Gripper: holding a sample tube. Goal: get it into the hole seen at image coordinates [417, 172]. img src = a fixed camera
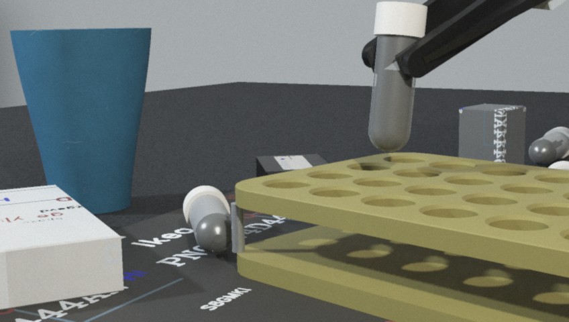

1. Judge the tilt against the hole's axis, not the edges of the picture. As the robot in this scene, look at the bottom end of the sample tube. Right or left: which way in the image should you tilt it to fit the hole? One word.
right

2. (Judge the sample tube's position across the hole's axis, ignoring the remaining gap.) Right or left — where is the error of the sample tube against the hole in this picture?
Left

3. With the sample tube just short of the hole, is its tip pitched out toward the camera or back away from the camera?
Out toward the camera

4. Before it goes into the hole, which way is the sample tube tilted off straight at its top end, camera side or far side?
Far side

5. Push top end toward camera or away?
toward
